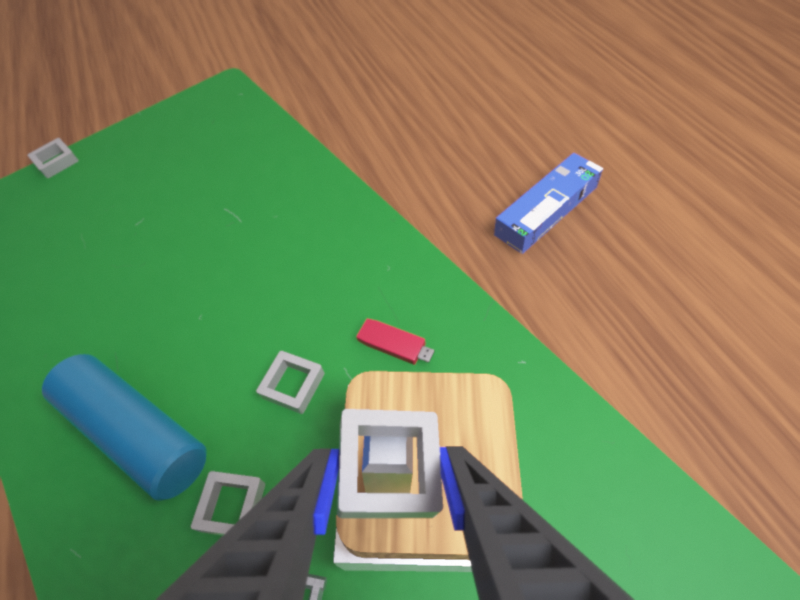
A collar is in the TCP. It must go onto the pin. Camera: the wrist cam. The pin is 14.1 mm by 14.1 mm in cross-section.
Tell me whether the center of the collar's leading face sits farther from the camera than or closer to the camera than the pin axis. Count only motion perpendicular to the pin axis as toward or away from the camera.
Closer
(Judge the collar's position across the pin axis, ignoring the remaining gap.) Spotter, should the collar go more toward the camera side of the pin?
No
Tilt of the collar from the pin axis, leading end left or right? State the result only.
Left
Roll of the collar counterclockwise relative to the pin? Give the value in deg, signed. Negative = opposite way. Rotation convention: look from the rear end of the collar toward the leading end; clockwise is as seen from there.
3
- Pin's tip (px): (388, 445)
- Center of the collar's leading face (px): (386, 467)
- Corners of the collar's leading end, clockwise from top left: (340, 420), (430, 423), (435, 518), (336, 518)
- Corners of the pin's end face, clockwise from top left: (370, 427), (406, 428), (405, 464), (369, 463)
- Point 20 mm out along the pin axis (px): (387, 420)
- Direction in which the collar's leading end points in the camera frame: [-0.16, 0.54, 0.83]
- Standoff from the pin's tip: 2 mm
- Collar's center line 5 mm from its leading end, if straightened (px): (386, 462)
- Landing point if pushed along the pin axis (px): (386, 469)
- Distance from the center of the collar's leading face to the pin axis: 7 mm
